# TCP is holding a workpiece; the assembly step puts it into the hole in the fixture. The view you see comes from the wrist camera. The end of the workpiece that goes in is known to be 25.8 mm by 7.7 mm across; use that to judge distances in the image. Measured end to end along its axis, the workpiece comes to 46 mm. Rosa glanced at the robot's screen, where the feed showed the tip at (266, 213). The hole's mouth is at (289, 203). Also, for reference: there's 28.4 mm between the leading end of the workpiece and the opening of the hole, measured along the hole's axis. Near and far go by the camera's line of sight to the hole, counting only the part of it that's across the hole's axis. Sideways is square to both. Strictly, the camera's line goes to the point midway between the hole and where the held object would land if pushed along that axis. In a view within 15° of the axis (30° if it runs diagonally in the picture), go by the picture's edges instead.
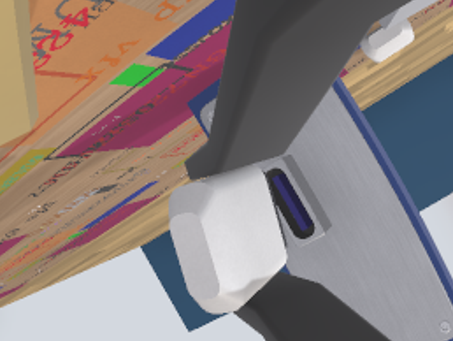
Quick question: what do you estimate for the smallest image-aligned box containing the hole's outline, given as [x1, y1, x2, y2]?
[263, 168, 314, 238]
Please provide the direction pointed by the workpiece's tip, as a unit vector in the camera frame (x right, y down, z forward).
[0.52, -0.20, 0.83]
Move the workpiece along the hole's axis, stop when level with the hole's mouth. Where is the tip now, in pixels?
(293, 196)
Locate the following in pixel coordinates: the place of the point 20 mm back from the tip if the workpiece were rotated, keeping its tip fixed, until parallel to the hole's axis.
(240, 228)
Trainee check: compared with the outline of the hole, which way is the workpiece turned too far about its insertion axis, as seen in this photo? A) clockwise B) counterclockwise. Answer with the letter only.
A
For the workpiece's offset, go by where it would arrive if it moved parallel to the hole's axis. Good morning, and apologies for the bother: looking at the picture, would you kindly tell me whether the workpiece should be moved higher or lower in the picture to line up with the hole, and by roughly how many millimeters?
Lower, by 1 mm
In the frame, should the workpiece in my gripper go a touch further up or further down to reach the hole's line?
down
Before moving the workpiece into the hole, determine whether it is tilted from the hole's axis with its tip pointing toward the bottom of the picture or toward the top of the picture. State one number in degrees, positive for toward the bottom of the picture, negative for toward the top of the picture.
0
